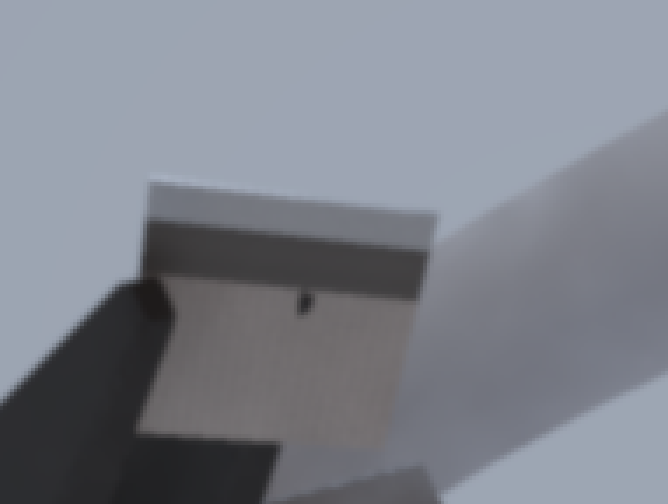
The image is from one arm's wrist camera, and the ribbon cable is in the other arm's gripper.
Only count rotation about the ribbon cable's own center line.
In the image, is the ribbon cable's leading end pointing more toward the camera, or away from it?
Toward
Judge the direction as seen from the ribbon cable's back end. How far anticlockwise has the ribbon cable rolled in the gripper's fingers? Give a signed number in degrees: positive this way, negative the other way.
+26
